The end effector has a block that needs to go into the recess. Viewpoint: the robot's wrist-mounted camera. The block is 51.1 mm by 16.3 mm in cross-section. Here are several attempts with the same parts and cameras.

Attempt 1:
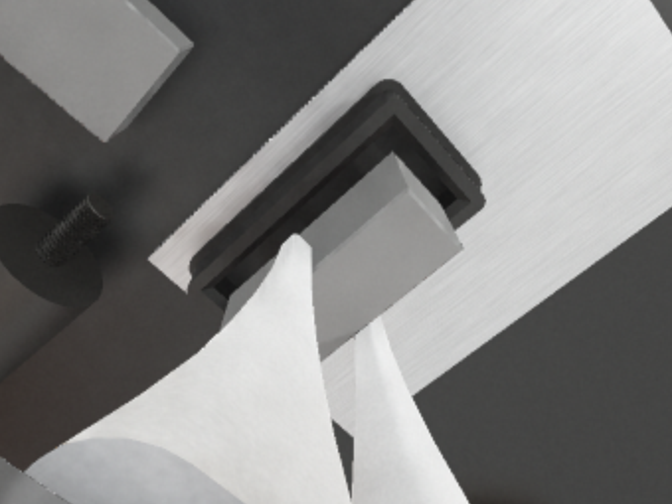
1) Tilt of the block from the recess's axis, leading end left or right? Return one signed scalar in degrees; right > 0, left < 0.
0
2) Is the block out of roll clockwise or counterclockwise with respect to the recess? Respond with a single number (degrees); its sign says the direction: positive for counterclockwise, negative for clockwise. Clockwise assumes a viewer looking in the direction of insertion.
0
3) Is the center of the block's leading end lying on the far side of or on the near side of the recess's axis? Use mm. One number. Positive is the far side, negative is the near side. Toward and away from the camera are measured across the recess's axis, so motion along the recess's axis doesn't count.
0
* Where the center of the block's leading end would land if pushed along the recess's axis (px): (331, 247)

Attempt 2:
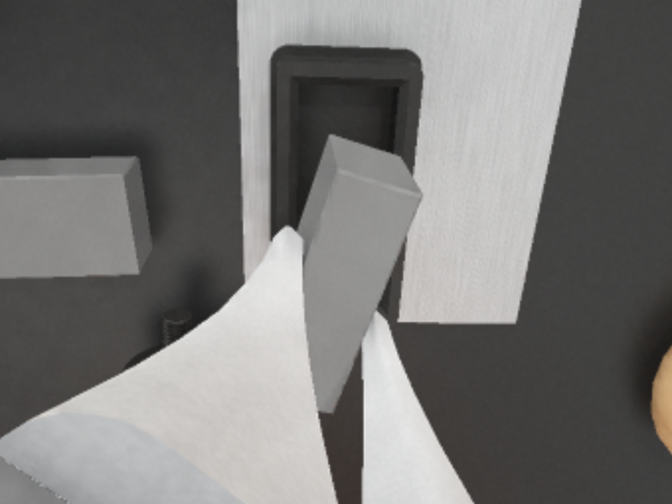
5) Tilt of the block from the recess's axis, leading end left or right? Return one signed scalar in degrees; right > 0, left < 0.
-1
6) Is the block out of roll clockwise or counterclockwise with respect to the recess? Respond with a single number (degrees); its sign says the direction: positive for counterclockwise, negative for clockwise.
-16
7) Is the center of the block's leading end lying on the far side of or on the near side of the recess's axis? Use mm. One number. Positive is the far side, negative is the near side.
+5
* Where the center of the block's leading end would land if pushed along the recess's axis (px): (325, 228)

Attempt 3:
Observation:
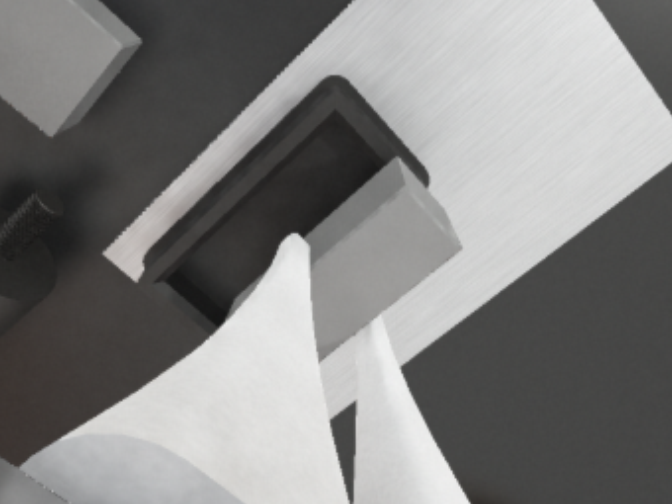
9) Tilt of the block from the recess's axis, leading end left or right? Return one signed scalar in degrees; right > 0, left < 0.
+3
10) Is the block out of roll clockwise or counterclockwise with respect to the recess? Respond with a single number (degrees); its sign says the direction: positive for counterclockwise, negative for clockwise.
0
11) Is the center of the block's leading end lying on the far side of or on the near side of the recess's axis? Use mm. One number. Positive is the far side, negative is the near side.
+1
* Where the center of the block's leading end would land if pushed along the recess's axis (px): (335, 248)

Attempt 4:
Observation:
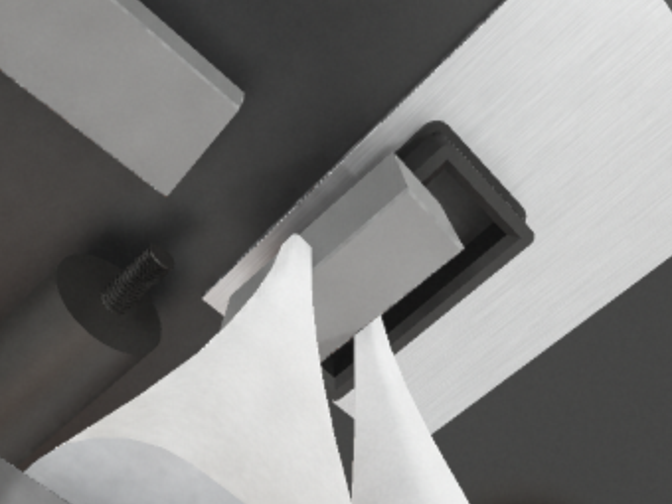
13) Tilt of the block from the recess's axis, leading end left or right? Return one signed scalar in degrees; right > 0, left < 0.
+1
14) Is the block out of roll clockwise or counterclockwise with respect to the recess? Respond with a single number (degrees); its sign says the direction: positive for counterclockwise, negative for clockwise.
-2
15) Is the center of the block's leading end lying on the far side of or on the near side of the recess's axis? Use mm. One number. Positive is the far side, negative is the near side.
-13
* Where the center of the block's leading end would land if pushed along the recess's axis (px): (331, 247)
